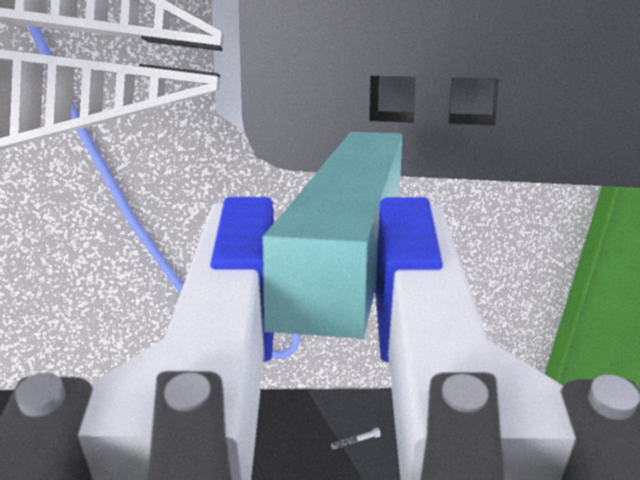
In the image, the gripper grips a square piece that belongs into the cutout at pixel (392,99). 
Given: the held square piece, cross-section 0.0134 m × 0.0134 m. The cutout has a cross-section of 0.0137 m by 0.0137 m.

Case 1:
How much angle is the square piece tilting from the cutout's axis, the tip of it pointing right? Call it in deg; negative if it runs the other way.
-2.1
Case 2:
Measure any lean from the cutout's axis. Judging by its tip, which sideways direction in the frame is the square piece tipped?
Left
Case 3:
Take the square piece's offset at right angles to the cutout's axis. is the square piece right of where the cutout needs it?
no
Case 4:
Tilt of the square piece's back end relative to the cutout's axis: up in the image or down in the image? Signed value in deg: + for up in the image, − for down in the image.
1.0
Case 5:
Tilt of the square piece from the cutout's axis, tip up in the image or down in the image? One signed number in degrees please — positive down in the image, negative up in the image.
1.0
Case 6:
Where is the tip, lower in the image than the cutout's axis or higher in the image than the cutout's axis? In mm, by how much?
11.6 mm lower
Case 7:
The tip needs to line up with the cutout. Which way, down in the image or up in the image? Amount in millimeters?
11.6 mm up
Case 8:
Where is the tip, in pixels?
(375, 158)
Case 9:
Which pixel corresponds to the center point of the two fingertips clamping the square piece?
(326, 247)
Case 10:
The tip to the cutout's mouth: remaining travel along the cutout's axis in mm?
Can't tell exactly when looking along the axis: about 19 to 42 mm. A side view would help.
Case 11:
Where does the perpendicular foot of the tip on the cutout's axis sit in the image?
(379, 113)
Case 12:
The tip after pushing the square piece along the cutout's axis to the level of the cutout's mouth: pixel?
(388, 137)
